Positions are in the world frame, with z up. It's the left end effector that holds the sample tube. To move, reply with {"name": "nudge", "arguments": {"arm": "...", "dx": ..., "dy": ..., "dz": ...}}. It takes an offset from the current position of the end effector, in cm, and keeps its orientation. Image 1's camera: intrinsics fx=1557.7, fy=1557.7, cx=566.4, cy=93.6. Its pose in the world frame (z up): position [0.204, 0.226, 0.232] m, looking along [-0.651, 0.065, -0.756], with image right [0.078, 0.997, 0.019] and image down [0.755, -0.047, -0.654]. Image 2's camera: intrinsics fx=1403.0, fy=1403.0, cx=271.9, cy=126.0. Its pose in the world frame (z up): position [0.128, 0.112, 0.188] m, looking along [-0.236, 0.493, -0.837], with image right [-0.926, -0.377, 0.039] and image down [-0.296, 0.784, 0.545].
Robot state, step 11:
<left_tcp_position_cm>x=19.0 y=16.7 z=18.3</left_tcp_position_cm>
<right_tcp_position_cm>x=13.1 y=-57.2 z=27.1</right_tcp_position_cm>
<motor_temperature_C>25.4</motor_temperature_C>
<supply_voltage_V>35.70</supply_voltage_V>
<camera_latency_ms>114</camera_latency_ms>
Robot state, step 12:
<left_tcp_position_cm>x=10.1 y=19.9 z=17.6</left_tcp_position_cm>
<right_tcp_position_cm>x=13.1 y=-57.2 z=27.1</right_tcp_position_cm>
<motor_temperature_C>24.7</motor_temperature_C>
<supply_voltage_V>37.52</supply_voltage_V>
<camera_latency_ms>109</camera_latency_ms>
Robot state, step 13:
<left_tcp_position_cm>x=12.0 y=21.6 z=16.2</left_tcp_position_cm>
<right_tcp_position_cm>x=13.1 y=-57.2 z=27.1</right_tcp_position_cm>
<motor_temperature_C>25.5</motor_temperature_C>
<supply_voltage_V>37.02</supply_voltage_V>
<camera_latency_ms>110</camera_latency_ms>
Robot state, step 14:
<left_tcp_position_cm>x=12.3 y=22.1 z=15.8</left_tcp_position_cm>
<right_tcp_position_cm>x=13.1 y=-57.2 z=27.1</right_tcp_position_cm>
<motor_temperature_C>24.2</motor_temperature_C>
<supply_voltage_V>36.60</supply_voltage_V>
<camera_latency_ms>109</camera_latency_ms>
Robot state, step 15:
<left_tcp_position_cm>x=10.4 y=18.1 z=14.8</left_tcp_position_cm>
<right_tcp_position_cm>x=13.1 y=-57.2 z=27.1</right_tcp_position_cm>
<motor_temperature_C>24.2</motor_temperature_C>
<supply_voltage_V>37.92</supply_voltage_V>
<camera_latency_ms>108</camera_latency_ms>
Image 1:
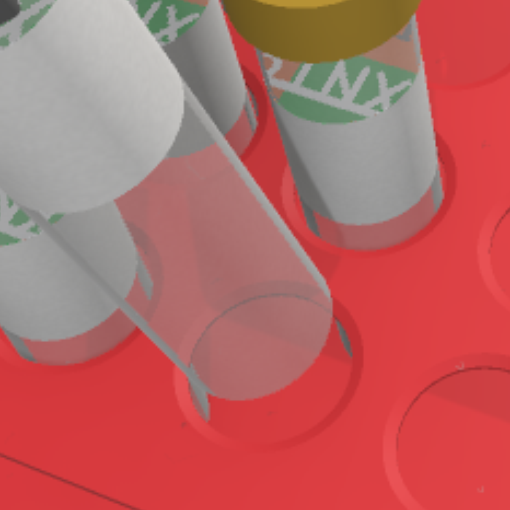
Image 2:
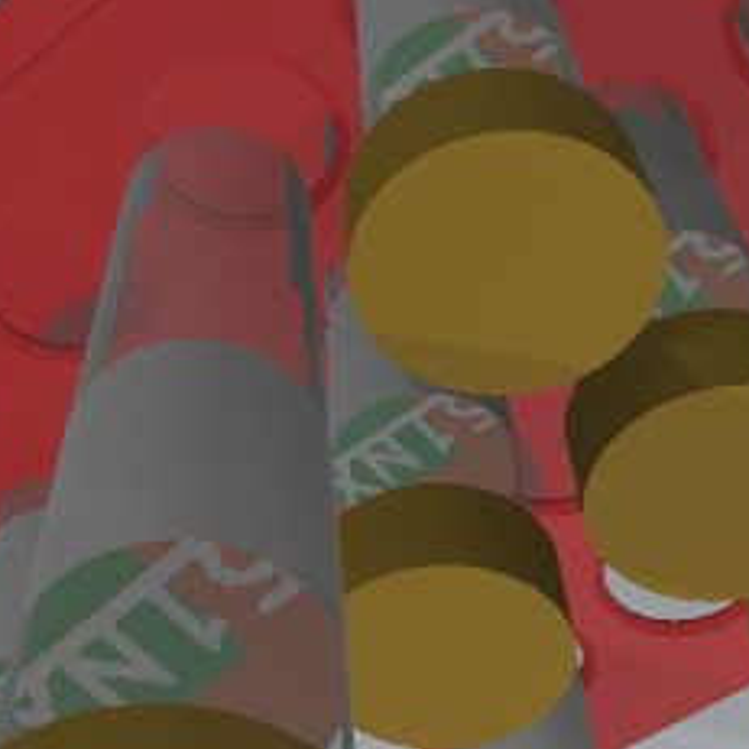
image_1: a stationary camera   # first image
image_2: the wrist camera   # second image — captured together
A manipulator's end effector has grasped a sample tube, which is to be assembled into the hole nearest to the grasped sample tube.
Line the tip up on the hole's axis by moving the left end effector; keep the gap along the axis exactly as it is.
{"name": "nudge", "arguments": {"arm": "left", "dx": -0.2, "dy": -0.1, "dz": 0.0}}
